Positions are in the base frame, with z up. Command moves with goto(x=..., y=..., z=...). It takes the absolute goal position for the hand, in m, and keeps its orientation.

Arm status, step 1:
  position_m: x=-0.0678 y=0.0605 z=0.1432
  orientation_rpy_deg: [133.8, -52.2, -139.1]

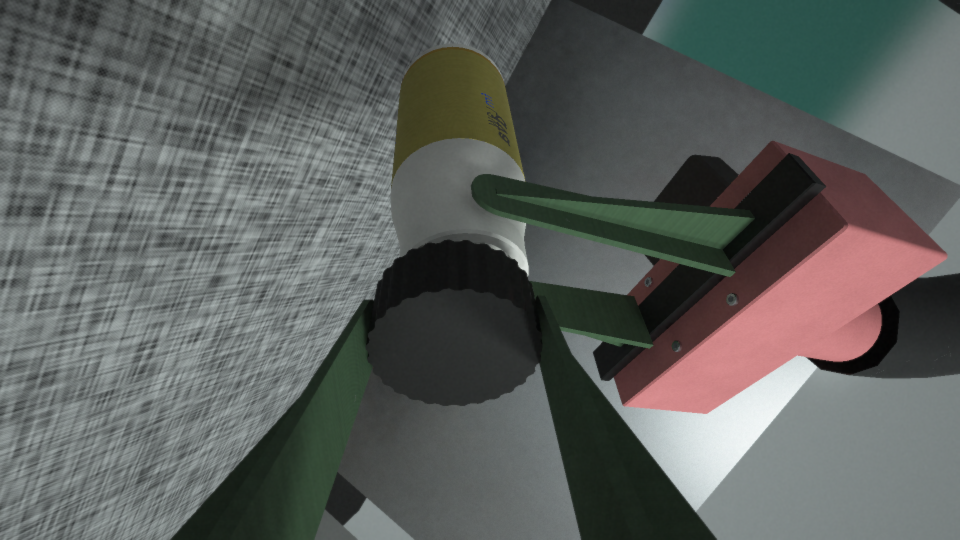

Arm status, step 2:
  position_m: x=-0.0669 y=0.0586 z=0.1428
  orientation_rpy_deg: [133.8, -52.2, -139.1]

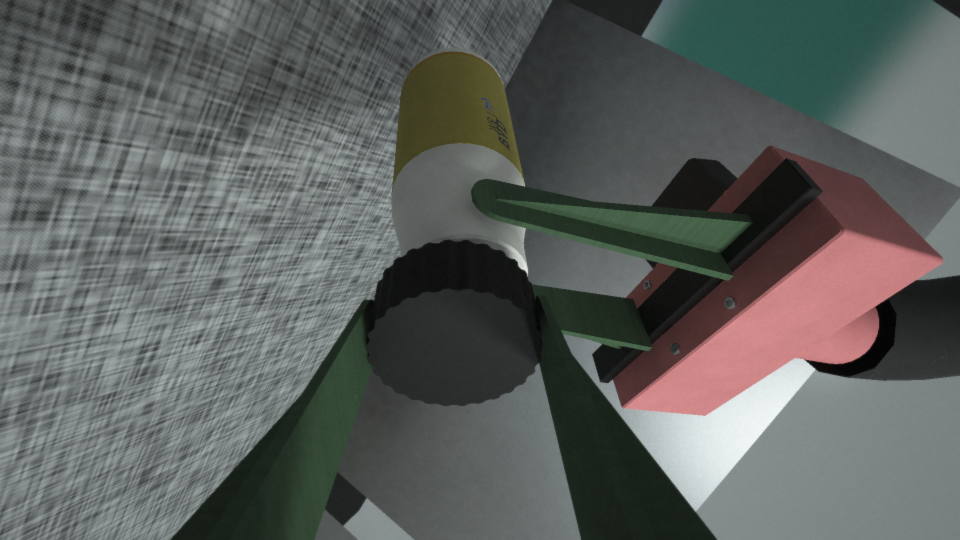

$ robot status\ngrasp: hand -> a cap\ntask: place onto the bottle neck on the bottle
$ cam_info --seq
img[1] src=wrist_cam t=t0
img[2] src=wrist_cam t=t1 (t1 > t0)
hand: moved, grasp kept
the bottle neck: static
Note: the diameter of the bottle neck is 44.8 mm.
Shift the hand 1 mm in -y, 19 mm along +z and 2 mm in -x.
goto(x=-0.0689, y=0.0576, z=0.1618)
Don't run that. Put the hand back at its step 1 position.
goto(x=-0.0678, y=0.0605, z=0.1432)
